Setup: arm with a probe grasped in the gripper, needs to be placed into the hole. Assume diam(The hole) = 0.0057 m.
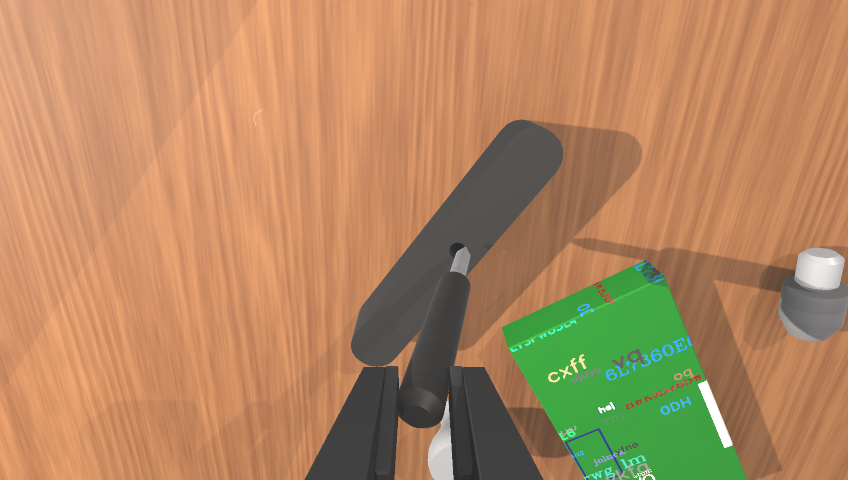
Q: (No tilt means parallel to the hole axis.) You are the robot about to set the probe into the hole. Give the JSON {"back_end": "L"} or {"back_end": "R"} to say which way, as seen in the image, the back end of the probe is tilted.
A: {"back_end": "L"}
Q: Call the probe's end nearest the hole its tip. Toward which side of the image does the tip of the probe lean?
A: Right
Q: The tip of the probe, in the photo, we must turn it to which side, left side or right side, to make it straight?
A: left
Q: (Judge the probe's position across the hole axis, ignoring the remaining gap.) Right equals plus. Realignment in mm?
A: -3 mm
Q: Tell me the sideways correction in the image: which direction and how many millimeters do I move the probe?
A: Left, 3 mm
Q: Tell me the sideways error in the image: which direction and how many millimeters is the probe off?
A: Right, 3 mm
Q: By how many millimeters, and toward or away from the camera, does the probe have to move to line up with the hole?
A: 2 mm away from the camera.
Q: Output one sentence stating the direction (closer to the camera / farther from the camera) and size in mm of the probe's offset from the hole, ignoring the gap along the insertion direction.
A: The probe is 2 mm closer to the camera.
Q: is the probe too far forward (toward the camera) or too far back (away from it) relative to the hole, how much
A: too far forward, 2 mm
